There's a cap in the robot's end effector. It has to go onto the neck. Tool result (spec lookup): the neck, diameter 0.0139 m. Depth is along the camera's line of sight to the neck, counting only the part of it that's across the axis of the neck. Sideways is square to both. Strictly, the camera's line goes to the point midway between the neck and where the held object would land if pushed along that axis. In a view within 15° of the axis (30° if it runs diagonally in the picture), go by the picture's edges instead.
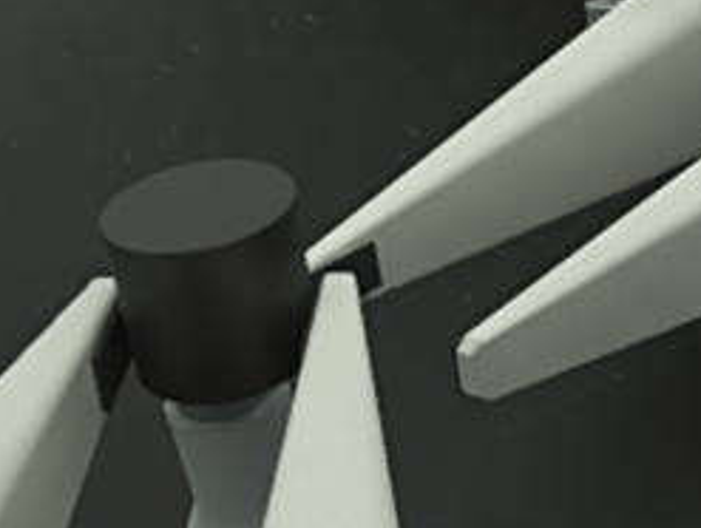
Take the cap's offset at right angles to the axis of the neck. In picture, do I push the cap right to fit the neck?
No
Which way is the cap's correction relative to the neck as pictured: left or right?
Left
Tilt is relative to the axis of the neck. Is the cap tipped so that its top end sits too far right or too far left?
right
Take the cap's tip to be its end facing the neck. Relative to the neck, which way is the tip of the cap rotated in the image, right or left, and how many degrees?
Left, 3 degrees
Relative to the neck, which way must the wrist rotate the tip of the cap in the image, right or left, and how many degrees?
Right, 3 degrees
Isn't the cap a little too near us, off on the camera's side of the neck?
Yes
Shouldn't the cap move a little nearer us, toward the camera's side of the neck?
No
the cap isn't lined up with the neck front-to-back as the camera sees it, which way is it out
forward, toward the camera
